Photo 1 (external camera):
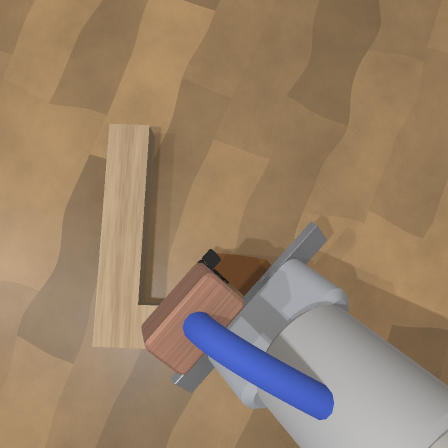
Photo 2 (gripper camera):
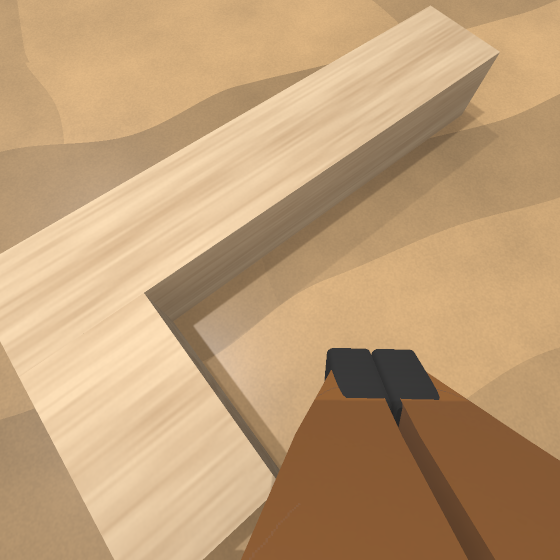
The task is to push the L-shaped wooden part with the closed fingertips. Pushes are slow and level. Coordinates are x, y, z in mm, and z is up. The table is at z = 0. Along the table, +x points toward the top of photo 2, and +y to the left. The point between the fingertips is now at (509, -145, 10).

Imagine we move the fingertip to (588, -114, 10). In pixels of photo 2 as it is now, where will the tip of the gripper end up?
(248, 130)

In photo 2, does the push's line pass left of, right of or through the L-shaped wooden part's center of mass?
Right of it

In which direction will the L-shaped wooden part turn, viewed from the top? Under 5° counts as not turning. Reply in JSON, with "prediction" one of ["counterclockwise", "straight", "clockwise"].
{"prediction": "counterclockwise"}

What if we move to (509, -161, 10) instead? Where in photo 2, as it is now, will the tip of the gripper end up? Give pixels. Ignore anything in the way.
(429, 382)

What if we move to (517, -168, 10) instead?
(451, 346)
